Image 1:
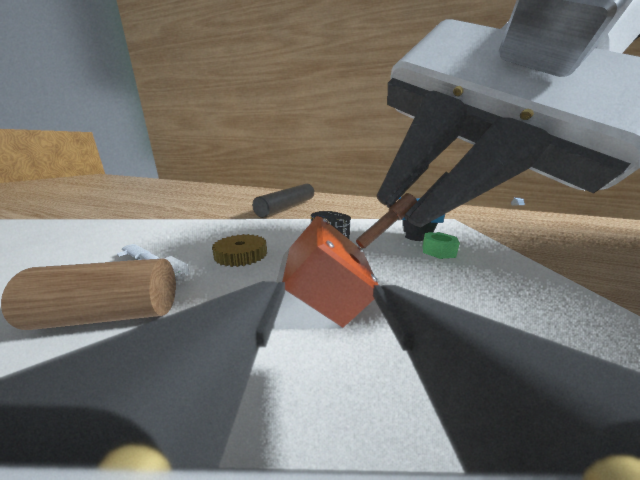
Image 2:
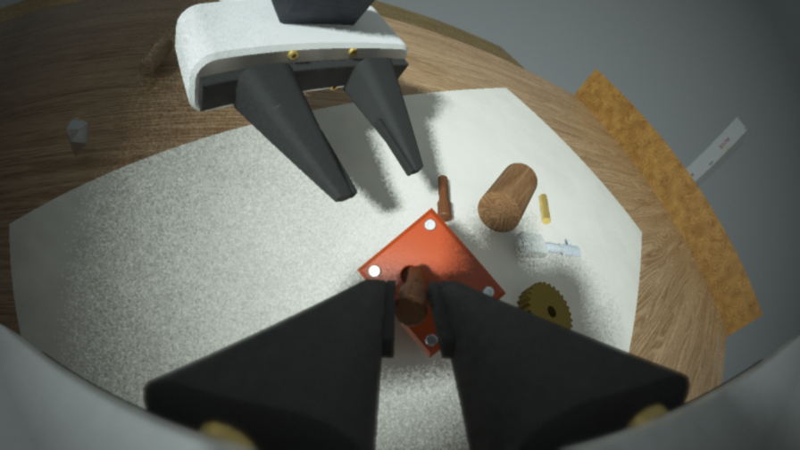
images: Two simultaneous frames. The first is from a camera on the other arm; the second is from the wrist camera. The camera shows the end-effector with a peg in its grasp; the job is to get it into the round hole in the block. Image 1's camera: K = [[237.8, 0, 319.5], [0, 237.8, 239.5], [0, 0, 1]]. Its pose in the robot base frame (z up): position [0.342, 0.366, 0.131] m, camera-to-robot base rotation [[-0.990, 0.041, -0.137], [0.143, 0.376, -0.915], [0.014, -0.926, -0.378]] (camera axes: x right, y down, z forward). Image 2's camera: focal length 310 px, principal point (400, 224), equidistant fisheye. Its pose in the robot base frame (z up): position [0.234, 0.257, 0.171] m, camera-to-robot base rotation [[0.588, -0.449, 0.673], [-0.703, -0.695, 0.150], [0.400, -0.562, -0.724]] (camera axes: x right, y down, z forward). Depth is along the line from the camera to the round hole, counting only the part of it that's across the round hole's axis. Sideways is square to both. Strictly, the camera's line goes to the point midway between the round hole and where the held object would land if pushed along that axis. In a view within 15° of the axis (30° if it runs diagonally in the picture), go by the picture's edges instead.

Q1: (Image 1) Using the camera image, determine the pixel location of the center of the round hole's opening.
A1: (354, 258)
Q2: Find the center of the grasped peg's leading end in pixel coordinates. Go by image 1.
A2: (358, 245)
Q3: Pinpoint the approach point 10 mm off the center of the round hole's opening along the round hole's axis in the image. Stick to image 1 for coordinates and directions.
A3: (368, 244)
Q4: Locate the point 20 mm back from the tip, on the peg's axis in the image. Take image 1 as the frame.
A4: (388, 220)
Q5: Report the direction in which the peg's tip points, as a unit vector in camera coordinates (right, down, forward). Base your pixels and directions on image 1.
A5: [-0.76, 0.65, -0.01]
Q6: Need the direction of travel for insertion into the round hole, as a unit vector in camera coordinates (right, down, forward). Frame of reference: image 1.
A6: [-0.64, 0.72, 0.27]
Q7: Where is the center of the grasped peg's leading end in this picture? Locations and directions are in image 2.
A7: (417, 273)
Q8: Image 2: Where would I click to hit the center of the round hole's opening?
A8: (410, 275)
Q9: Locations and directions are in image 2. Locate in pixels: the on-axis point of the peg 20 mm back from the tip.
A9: (414, 290)
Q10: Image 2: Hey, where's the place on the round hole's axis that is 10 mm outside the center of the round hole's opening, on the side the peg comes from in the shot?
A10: (407, 273)
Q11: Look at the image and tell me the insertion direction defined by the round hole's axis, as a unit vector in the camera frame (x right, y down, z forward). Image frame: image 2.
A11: [0.11, 0.21, 0.97]
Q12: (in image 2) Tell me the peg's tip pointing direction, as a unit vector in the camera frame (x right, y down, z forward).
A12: [0.11, -0.11, 0.99]
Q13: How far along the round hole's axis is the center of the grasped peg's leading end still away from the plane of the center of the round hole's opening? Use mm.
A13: 6.4 mm
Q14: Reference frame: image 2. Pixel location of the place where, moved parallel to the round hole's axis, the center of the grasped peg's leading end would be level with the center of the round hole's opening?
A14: (418, 274)
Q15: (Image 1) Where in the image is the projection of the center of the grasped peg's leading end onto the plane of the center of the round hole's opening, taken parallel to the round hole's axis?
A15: (350, 253)
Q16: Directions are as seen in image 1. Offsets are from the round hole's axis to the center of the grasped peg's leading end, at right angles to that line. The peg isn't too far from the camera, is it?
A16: Yes, it is.
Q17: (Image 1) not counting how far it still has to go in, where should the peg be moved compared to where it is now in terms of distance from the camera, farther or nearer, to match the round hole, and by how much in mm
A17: nearer, 0.7 mm
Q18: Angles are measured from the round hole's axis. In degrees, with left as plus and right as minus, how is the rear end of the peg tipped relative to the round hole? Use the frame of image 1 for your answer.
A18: -5°
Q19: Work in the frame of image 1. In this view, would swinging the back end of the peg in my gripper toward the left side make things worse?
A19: No
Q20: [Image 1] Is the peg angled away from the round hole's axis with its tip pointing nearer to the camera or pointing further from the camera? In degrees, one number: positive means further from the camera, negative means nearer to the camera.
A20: -17
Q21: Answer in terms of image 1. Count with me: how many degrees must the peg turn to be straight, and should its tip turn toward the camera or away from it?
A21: 17 degrees, away from the camera.
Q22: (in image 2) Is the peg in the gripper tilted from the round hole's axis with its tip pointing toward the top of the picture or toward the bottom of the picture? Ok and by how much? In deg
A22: 18 degrees up
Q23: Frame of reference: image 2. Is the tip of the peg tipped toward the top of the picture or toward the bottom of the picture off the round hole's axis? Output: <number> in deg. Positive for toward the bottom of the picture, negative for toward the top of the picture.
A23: -18
